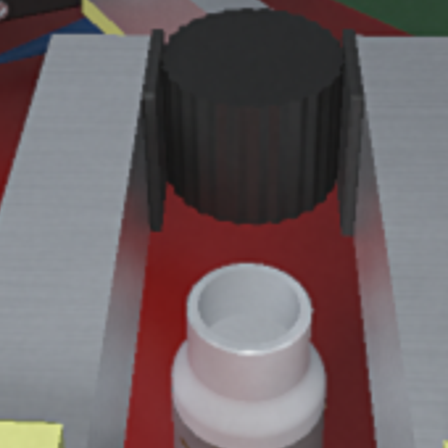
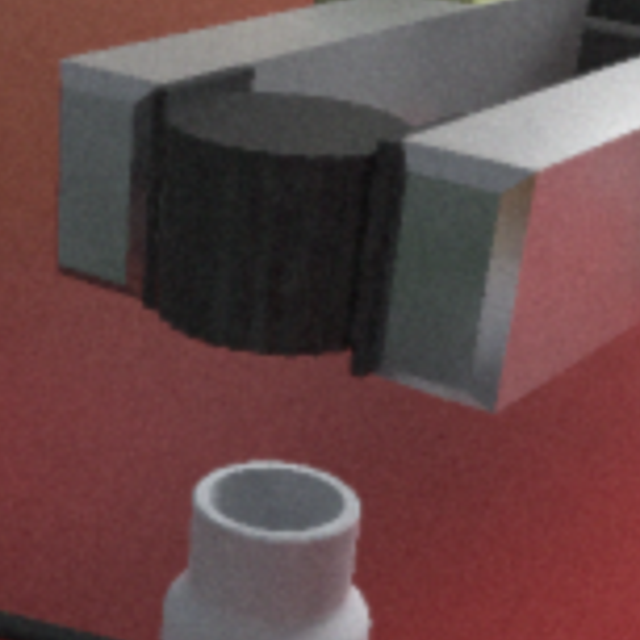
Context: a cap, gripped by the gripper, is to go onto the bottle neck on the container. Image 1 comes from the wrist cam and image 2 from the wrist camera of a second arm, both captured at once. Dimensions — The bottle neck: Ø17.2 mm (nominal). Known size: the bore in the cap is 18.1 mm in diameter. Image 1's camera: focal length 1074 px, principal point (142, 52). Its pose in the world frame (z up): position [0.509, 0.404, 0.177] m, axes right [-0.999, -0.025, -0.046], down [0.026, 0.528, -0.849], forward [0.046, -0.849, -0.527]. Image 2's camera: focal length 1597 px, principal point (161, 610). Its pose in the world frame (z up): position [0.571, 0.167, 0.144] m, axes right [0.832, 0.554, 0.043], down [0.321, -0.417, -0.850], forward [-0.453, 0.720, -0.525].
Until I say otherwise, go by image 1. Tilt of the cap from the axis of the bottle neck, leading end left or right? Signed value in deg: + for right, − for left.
0
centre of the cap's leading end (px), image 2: (271, 312)
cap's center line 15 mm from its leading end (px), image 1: (251, 72)
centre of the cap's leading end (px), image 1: (251, 167)
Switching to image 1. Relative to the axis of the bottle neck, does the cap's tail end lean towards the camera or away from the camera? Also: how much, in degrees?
towards, 1°
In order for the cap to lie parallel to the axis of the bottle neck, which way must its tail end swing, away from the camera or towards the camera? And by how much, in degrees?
away, 1°
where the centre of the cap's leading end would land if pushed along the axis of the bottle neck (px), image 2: (255, 510)
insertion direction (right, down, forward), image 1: [0.05, 0.85, 0.53]
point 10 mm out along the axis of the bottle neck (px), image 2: (284, 409)
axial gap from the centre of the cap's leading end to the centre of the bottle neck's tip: 21.1 mm
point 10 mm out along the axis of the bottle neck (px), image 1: (249, 250)
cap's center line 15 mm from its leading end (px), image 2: (286, 152)
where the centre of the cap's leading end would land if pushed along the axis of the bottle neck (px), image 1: (250, 286)
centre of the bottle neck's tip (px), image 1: (248, 305)
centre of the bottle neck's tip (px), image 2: (276, 498)
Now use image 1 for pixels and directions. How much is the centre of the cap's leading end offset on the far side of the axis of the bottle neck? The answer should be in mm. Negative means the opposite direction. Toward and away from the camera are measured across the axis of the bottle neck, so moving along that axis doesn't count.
3.6
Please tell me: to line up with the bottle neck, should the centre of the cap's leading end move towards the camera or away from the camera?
towards
